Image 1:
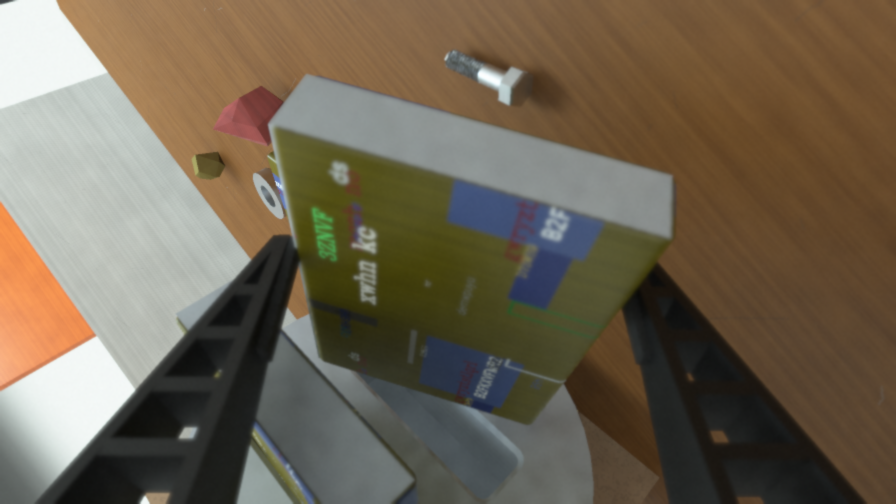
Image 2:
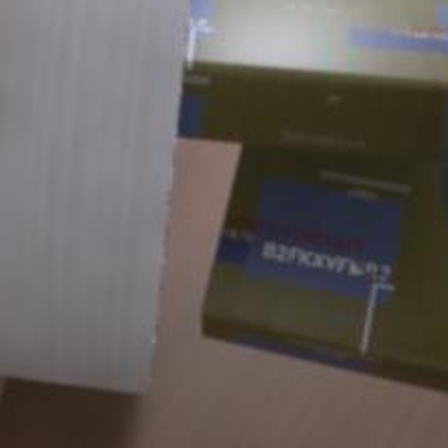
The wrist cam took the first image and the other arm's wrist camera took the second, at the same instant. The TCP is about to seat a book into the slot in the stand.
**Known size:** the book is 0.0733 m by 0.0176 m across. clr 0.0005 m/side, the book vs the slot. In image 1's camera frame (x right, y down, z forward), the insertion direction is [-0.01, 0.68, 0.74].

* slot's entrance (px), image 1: (424, 402)
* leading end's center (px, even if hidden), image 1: (431, 369)
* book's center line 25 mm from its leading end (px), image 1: (438, 335)
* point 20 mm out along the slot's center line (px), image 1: (421, 373)
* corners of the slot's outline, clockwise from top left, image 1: (338, 352), (377, 324), (522, 458), (483, 501)
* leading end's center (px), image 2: (232, 194)
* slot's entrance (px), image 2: (172, 174)
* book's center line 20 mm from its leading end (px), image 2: (312, 209)
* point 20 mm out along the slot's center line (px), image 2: (252, 182)
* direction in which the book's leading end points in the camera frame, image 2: [-0.94, -0.20, 0.27]
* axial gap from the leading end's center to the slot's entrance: 15.7 mm
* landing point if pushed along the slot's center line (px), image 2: (171, 188)
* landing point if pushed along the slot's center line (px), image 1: (432, 391)
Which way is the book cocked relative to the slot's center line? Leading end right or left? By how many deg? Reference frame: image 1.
6° left
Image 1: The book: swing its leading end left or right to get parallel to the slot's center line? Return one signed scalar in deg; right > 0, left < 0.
6
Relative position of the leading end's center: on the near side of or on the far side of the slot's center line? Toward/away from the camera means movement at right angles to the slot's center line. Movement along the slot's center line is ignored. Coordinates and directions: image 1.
far side
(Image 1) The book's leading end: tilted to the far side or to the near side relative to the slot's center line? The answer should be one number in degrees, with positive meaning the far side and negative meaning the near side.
7
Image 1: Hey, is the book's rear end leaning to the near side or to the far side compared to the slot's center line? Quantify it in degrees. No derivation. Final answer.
7° to the near side
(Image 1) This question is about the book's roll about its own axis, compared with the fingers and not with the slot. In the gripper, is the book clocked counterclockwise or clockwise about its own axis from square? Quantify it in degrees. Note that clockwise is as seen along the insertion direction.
15° clockwise
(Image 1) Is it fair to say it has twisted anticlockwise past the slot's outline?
Yes
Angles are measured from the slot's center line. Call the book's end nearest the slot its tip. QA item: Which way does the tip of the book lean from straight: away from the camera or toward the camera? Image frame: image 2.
The tip leans 8° away from the camera.
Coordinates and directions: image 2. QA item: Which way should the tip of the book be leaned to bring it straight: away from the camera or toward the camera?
The tip should be leaned 8° toward the camera.
